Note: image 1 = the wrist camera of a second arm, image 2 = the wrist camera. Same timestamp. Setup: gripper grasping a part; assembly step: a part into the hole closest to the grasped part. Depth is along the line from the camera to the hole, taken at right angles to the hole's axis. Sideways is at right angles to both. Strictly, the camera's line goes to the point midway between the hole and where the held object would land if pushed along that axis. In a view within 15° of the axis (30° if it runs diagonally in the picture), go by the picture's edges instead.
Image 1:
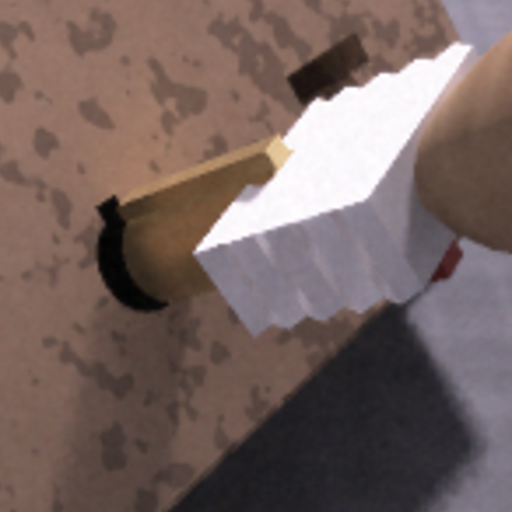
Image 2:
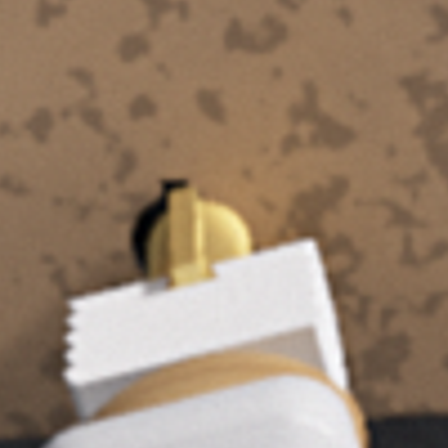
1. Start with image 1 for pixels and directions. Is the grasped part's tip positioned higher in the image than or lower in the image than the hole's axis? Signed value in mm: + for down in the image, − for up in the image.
0.0

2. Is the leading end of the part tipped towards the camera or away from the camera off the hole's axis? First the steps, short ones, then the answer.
Leading end at [160, 252]
30 mm back along its center line: [421, 169]
If it were straight, that would be at [393, 160]
The difference has a component of 23.6 px away from the camera
At about 8.55 px/mm, that's 23.6 / 8.55 = 2.8 mm
Its back end leans asin(2.8 / 30) = 5° that way, so its leading end points towards the camera
Answer: towards

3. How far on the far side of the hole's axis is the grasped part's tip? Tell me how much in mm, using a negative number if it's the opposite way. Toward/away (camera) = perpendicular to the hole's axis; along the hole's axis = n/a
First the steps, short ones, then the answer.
Image 1: leading end at [160, 252], hole at [141, 260]
Image 2: leading end at [199, 246], hole at [179, 241]
Let g be the gap along the axis, d the offset away from image 1's camera, and s the offset downward in image 1
s ≈ 0.0 mm
In image 1 it looks 1.9 mm out along the axis: 0.62 g + 0.79 d = 1.9
In image 2 it looks 2.0 mm across the axis (right is positive): 1.0 d + 0.09 s = 2.0
Solving: g = 0.5 mm, d = 2.0 mm
Answer: +2.0

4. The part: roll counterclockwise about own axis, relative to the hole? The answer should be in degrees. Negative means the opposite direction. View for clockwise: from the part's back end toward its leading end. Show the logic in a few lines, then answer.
Across its leading end, its midline runs from [127, 208] to [191, 295]
Matched to the hole, that would run from [133, 203] to [186, 301]
So it's rolled about 10° counterclockwise
Answer: +10

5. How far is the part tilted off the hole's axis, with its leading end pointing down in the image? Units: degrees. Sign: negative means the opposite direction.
-3

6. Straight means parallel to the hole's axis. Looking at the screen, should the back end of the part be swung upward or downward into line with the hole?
upward
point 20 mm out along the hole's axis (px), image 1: [282, 204]
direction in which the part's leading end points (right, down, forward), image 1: [-0.68, 0.15, 0.72]
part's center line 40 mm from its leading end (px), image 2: [210, 433]
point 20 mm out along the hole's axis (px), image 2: [164, 315]
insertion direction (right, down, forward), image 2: [0.00, -0.38, 0.92]
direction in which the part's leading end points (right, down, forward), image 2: [-0.08, -0.44, 0.90]
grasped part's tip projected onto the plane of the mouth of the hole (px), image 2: [199, 244]
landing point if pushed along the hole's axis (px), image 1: [156, 254]
